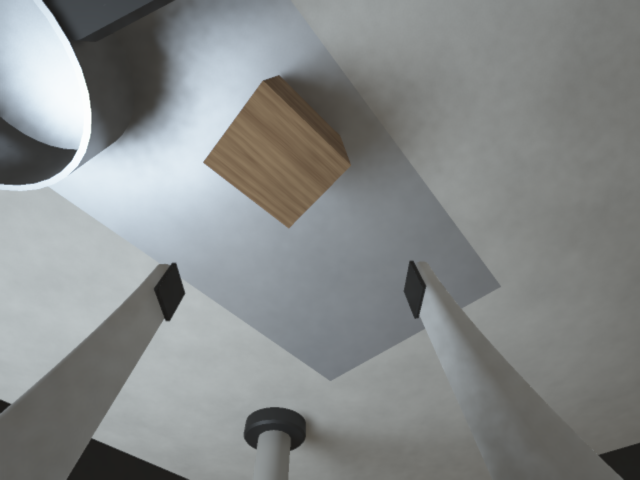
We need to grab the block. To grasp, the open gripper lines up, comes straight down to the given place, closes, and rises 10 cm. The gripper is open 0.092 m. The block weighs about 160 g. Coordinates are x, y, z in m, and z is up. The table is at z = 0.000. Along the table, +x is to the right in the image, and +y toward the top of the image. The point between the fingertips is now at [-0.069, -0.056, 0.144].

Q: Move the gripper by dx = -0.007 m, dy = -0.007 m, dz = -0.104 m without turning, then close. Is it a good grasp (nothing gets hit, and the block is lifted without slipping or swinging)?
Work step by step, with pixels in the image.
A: Open fingertips: [229, 195] and [356, 194]
Their height above the table: 0.039 m
Way in: clear.
The fingers overlap it by 0.039 m from their tips.
They meet a corner or a slope.
That's too steep for friction to hold.
Answer: No
